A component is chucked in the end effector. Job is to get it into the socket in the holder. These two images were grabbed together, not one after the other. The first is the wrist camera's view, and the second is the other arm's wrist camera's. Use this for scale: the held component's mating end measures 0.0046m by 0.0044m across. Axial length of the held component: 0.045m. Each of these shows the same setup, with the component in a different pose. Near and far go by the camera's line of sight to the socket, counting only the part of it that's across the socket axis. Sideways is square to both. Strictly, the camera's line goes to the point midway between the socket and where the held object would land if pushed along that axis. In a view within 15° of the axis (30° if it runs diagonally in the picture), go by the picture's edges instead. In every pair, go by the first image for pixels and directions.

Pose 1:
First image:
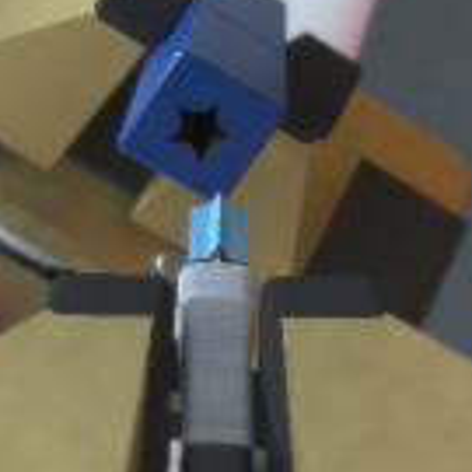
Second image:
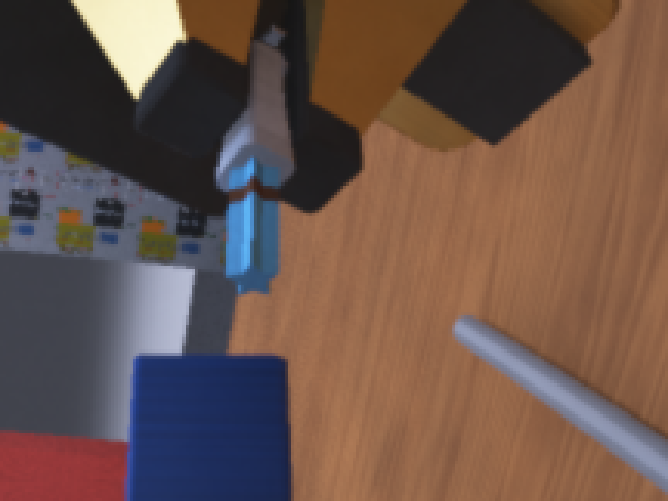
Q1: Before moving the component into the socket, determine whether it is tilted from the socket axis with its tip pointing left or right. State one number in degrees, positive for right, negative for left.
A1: -3
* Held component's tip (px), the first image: [218, 216]

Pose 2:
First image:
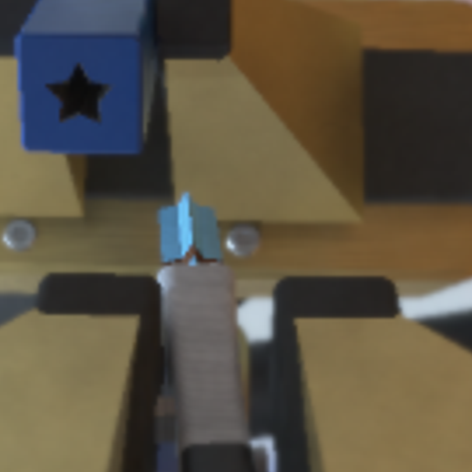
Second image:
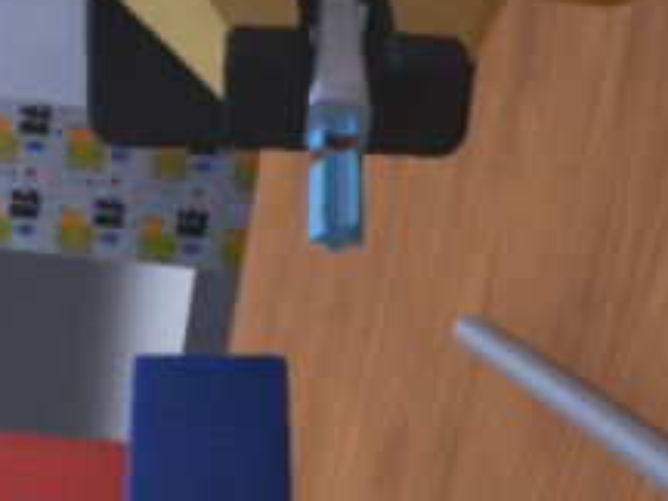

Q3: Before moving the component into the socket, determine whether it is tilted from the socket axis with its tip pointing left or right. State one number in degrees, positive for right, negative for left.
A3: -5
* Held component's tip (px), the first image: [186, 215]

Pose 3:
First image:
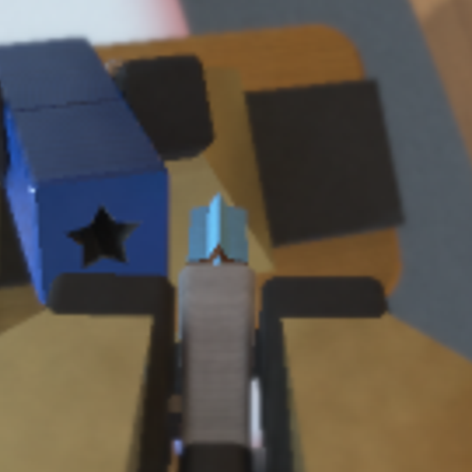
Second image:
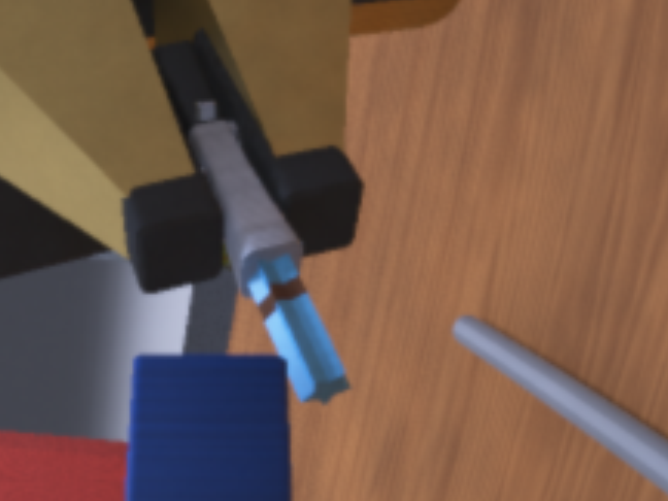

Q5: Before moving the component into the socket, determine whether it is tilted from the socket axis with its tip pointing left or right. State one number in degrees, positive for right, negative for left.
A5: 16
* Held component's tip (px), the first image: [218, 216]

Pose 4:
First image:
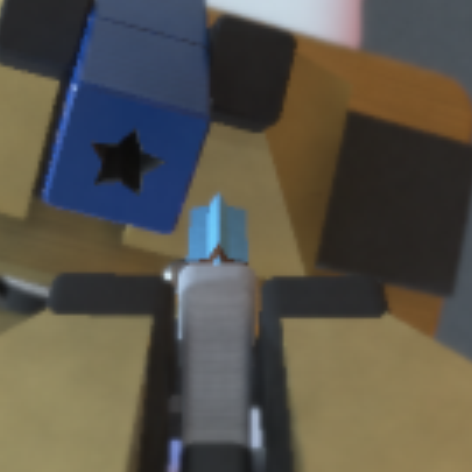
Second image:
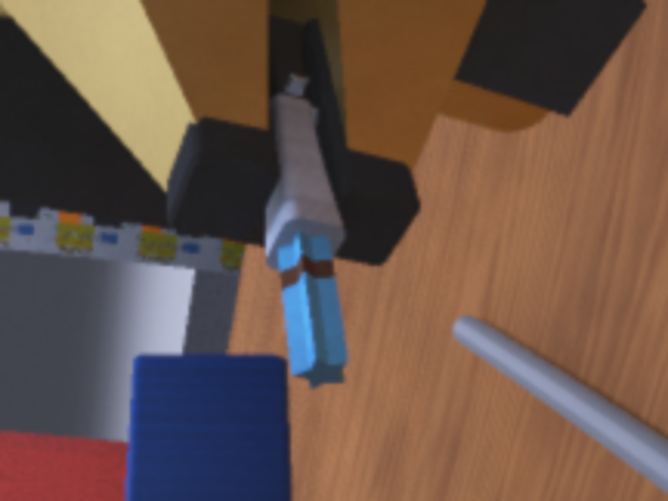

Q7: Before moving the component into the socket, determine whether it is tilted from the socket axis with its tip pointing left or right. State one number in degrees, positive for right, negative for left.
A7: 2
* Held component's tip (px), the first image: [218, 216]

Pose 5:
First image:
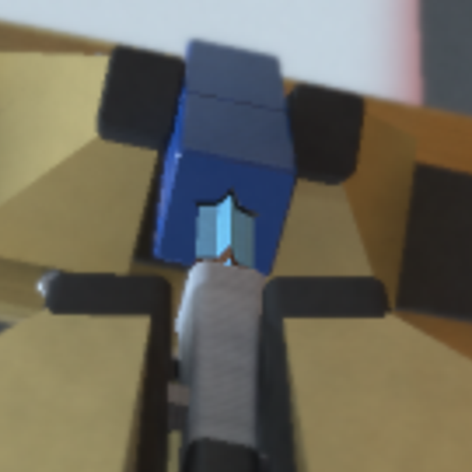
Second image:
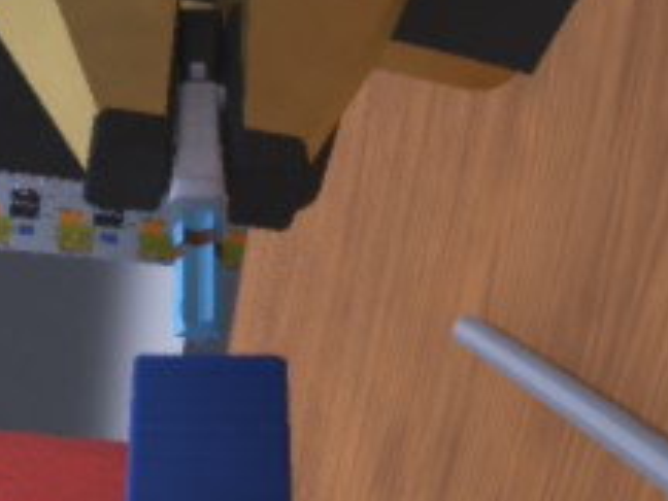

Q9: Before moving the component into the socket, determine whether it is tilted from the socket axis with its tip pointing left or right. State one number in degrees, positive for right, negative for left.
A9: 1
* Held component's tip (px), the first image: [224, 218]

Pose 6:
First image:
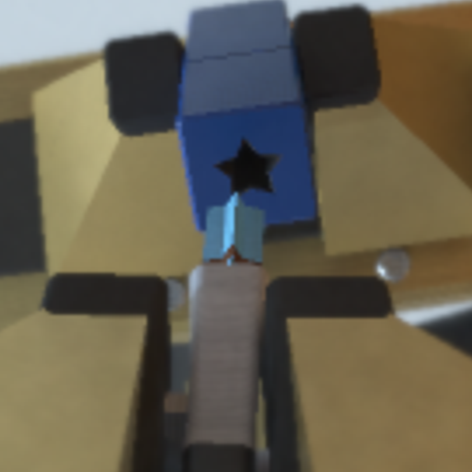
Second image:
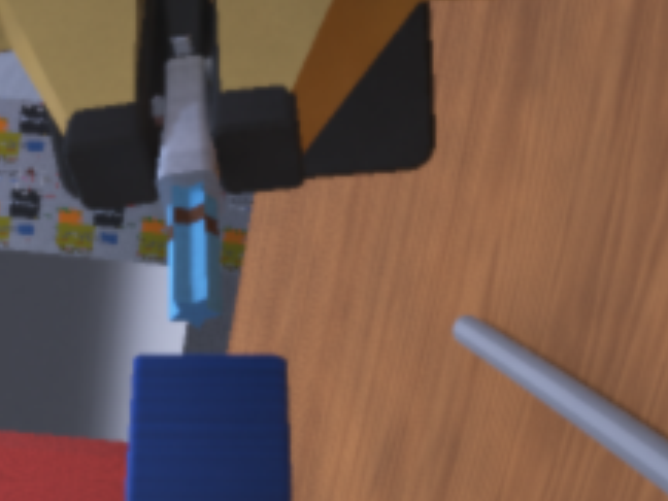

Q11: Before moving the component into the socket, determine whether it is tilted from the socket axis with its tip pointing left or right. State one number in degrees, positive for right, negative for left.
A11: 2
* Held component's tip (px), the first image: [235, 216]
